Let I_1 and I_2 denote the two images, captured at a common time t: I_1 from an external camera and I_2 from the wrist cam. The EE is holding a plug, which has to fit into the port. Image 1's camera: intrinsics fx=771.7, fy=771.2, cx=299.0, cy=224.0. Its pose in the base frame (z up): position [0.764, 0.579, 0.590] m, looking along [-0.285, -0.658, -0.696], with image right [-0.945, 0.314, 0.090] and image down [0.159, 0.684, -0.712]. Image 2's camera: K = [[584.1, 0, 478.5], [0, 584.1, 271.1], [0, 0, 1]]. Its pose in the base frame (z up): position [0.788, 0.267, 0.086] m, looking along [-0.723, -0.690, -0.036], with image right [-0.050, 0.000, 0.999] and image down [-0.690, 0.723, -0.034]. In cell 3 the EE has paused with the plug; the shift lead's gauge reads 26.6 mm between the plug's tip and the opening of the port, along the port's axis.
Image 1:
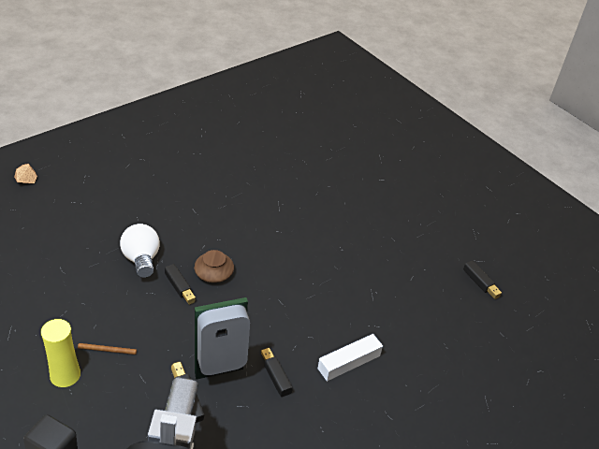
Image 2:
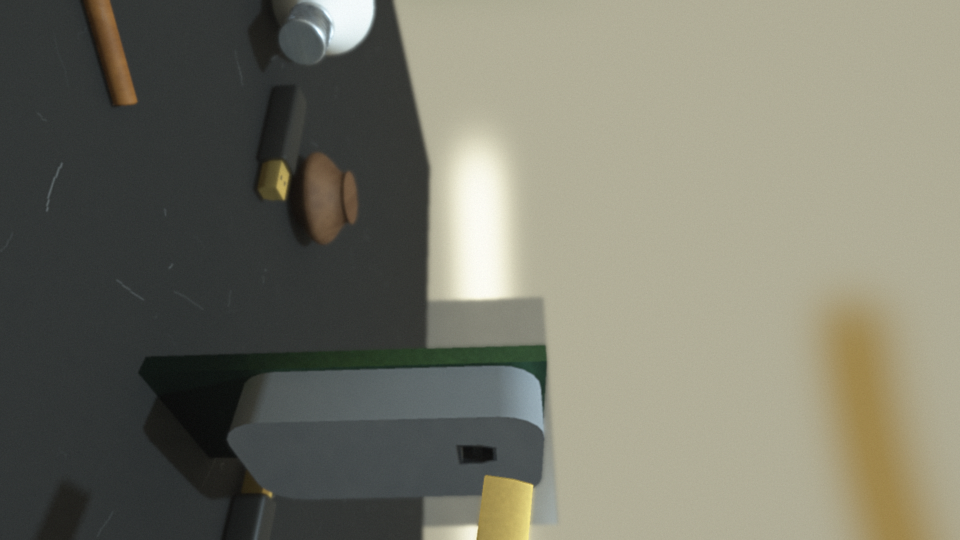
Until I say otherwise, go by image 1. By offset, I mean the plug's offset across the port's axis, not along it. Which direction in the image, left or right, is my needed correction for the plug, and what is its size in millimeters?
Right, 41.4 mm
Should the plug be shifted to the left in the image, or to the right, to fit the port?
It should be shifted to the right.
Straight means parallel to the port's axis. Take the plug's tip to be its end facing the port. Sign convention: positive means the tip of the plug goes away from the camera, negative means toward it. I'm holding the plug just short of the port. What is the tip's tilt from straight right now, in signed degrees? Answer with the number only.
-9
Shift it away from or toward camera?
Away
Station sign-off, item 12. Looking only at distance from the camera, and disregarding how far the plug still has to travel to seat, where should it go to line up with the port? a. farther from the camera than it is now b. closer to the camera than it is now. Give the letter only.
a
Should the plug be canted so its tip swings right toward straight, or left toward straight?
Right
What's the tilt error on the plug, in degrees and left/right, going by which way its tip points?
5° left
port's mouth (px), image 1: (221, 332)
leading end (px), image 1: (176, 364)
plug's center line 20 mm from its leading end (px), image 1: (184, 387)
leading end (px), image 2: (508, 485)
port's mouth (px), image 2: (477, 454)
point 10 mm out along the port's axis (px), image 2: (477, 495)
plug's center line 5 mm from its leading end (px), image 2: (504, 520)
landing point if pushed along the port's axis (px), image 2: (503, 345)
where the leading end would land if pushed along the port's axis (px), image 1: (169, 338)
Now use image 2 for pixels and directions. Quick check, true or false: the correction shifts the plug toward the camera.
False
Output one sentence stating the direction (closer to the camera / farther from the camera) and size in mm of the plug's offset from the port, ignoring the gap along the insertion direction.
The plug is 43.3 mm closer to the camera.
